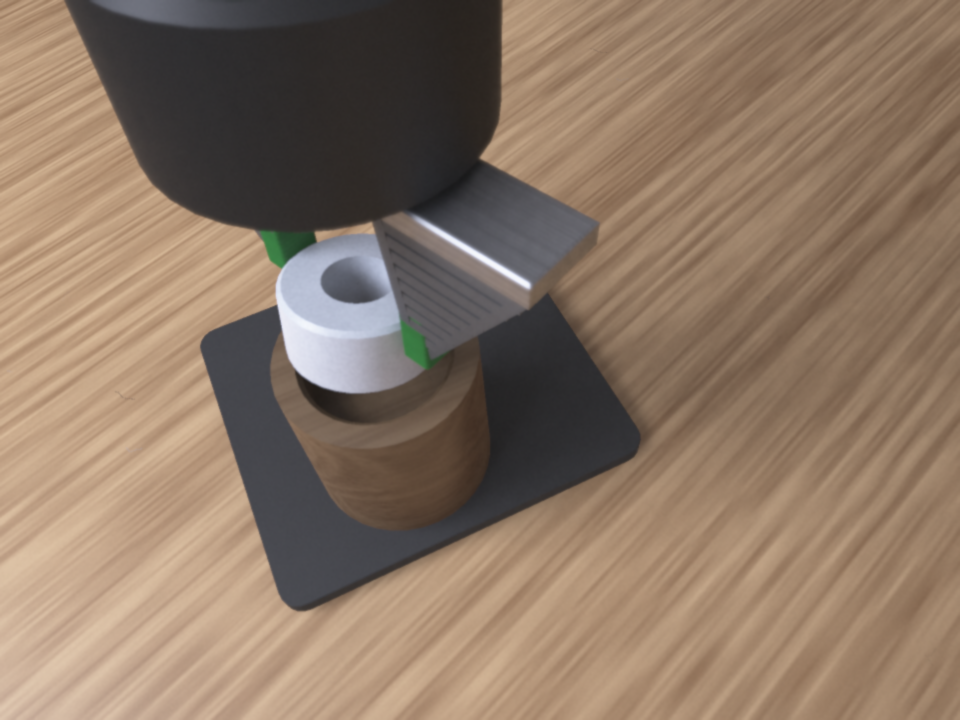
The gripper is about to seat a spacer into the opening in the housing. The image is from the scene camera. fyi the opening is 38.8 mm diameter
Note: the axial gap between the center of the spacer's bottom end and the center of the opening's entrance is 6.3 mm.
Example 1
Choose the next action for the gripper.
Swing the spacer's tail end 9.3 degrees left and 9.7 degrees towards the camera, pivoting on its lower end. Shift the spacer 1.2 mm right and 1.6 mm towards the camera. Then push it straight in.
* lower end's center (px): (364, 336)
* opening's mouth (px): (374, 354)
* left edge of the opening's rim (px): (301, 377)
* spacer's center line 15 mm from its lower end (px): (359, 290)
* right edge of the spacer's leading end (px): (437, 322)
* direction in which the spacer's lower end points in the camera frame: [-0.04, 0.71, 0.70]
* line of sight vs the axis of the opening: 35.2 degrees
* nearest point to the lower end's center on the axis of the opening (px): (370, 340)
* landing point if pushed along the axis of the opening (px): (368, 350)
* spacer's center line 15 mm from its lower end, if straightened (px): (352, 300)
